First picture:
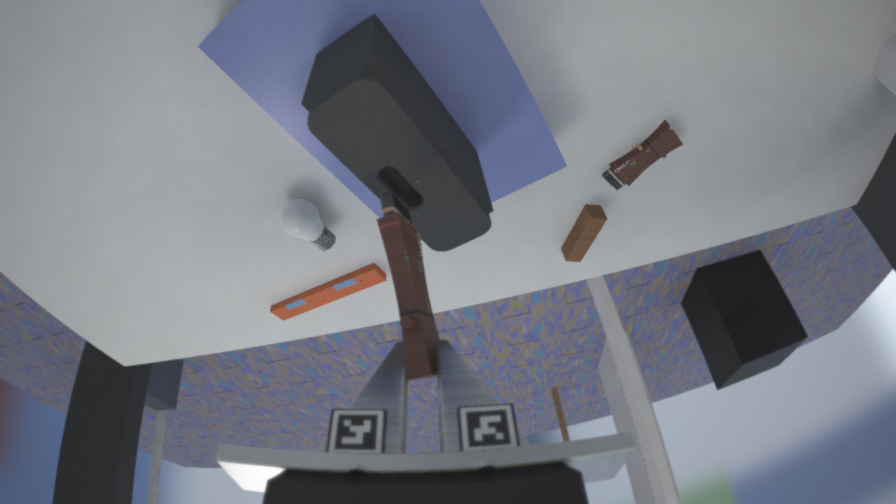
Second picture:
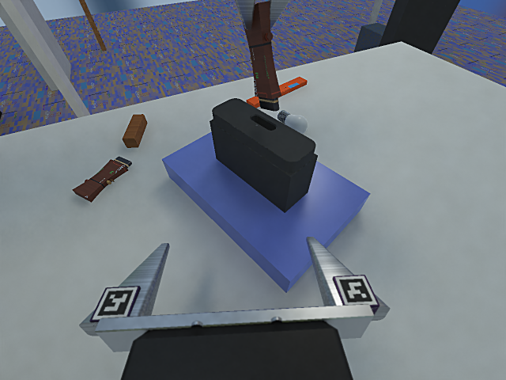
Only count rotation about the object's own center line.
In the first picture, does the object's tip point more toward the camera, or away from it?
away
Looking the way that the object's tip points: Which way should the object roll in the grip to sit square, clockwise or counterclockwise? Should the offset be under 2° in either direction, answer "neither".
clockwise
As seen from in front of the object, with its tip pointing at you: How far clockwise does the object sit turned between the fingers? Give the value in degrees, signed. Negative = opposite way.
15
